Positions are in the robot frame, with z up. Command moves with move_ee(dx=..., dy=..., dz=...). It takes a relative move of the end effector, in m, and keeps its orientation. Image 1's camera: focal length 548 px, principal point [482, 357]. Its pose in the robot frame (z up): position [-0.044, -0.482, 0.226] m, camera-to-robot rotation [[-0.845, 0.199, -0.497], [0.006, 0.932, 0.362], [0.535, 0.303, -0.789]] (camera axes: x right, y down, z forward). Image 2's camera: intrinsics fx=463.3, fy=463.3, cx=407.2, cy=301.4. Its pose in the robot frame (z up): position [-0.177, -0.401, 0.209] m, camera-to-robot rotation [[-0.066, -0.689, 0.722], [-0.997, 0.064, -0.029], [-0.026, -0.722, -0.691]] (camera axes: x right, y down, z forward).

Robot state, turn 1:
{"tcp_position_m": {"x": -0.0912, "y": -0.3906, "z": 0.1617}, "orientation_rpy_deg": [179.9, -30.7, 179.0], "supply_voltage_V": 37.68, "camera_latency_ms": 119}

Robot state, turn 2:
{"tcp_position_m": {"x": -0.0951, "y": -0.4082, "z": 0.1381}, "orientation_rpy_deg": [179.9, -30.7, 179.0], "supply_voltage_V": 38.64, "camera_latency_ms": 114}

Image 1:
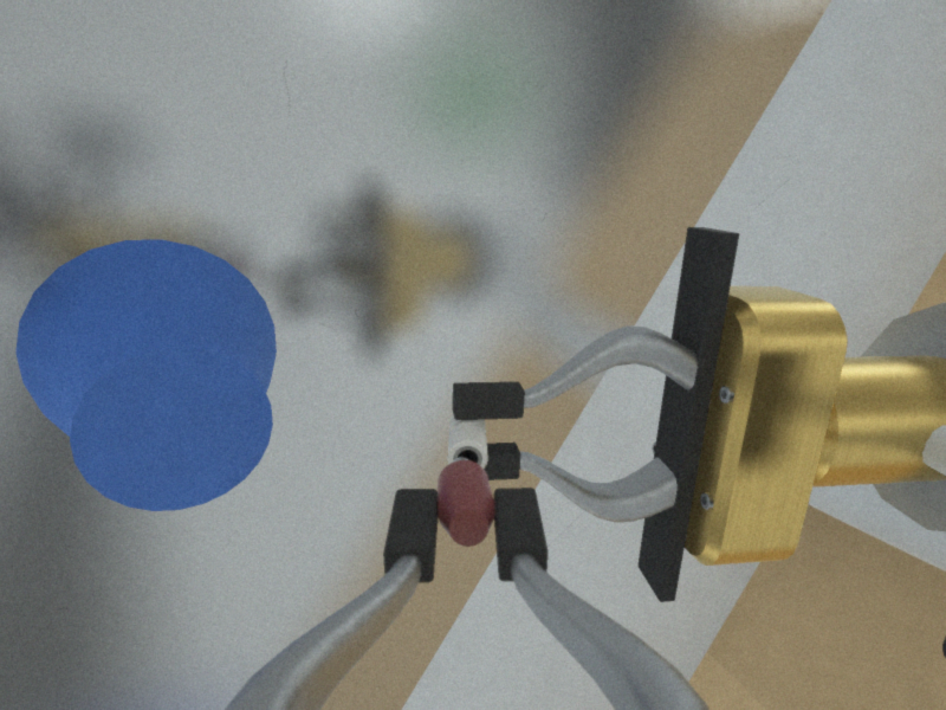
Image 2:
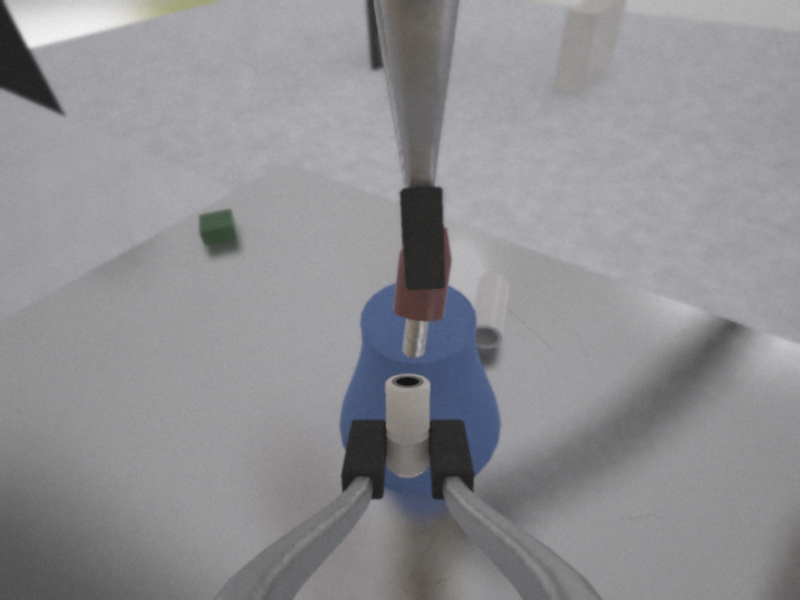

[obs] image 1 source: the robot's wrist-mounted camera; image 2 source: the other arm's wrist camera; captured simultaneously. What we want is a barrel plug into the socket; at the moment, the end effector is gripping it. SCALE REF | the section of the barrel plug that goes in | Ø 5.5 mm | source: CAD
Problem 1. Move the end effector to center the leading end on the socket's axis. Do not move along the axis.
move_ee(dx=-0.0015, dy=0.0013, dz=0.0010)
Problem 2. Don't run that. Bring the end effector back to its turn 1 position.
move_ee(dx=0.0039, dy=0.0176, dz=0.0236)
